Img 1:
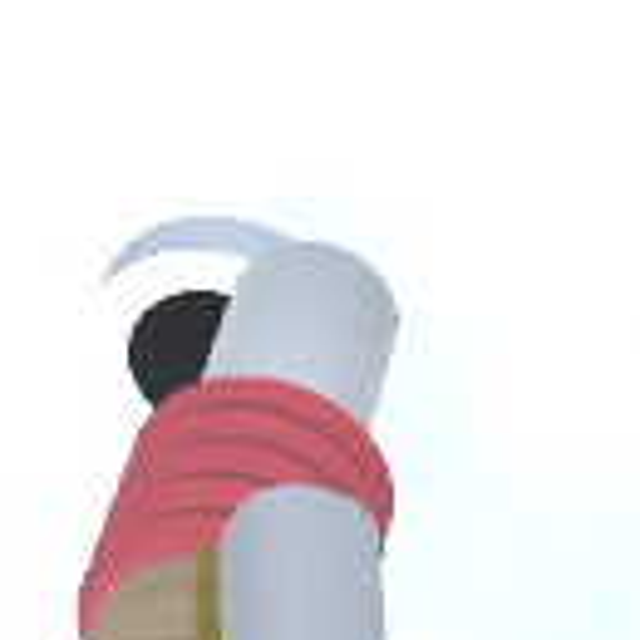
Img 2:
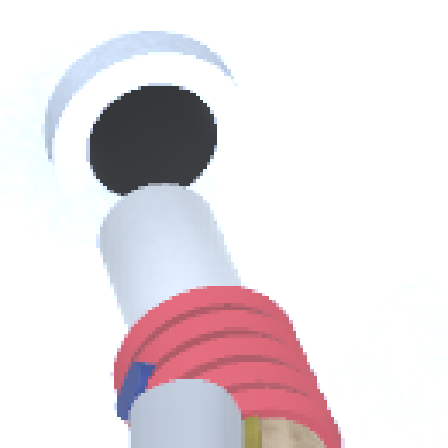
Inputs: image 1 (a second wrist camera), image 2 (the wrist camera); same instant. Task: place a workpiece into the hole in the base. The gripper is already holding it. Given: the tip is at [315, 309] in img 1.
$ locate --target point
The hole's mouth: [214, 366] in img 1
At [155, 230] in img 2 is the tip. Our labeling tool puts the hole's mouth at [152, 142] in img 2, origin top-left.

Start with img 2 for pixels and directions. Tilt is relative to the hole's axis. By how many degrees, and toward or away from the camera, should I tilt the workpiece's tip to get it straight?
2 degrees, away from the camera.
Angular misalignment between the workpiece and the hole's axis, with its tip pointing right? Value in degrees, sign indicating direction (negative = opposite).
2
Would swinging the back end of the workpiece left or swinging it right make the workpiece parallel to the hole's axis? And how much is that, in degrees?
Right, 2°
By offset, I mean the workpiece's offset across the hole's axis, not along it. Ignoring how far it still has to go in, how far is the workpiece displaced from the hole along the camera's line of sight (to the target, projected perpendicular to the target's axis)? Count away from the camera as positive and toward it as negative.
+7.4 mm
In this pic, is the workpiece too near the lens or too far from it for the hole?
Too far
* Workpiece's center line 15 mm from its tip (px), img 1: [266, 466]
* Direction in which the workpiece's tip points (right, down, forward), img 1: [0.20, -0.50, 0.84]
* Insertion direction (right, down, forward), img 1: [0.24, -0.51, 0.82]
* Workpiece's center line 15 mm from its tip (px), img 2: [200, 346]
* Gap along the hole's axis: 0.4 mm
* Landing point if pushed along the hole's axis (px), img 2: [154, 228]
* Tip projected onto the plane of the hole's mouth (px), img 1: [317, 305]
